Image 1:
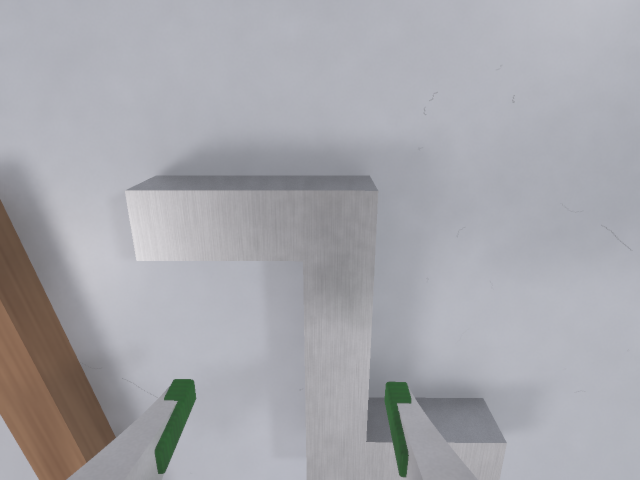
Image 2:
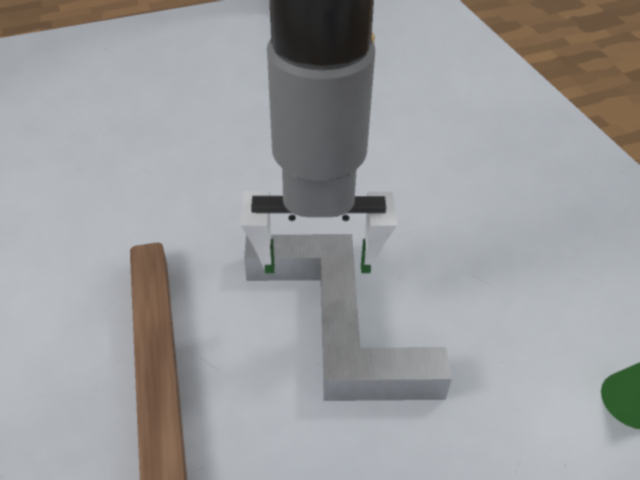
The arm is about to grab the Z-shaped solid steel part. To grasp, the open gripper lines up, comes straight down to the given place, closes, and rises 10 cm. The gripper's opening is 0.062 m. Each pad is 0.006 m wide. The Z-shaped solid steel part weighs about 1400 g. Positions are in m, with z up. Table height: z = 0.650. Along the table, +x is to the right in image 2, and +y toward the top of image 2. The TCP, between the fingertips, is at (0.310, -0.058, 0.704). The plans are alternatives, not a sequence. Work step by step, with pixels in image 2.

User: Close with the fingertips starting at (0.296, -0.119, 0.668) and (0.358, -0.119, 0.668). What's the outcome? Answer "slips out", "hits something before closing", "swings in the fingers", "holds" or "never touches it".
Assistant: Open fingertips: (296, 369) and (385, 369)
Their height above the table: 0.018 m
Way in: a finger hits the Z-shaped solid steel part at (396, 366).
Answer: hits something before closing

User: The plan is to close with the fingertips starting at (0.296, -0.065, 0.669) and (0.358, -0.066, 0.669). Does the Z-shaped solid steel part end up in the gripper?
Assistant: Open fingertips: (298, 306) and (380, 307)
Their height above the table: 0.019 m
Way in: clear.
The fingers overlap it by 0.008 m from their tips.
Width at the pads: 0.025 m
Once gripped, the pads press on it head-on.
Weight: about 1400 g
Center of mass: (338, 311), 0.002 m horizontally from the middle of where it's gripped
The pads can hold that.
Answer: Yes.

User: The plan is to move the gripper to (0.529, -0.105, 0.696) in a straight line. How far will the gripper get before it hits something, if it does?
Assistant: Path of the gripper's tip: (317, 269) to (637, 332)
Height above the table: 0.054 m to 0.046 m
Nothing is in the way.
Answer: All the way

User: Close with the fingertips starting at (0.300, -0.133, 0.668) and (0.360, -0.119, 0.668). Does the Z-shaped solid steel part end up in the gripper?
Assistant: Open fingertips: (302, 387) and (388, 369)
Their height above the table: 0.018 m
Way in: a finger hits the Z-shaped solid steel part at (400, 364).
Answer: No

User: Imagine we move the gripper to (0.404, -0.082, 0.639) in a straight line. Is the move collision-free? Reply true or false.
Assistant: Path of the gripper's tip: (317, 269) to (439, 350)
Height above the table: 0.054 m to -0.011 m
After 0.049 m, a finger hits the Z-shaped solid steel part at (322, 308).
Answer: false
